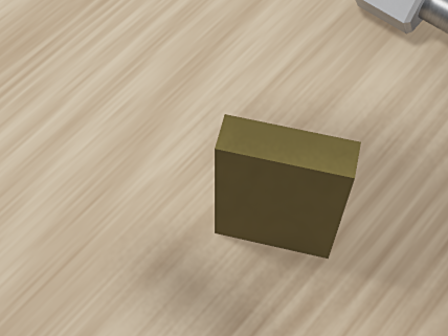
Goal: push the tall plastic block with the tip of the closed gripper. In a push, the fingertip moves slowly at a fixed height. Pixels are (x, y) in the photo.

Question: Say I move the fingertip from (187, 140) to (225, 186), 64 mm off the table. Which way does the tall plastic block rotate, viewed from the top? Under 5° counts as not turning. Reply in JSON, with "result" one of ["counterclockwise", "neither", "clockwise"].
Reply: {"result": "counterclockwise"}
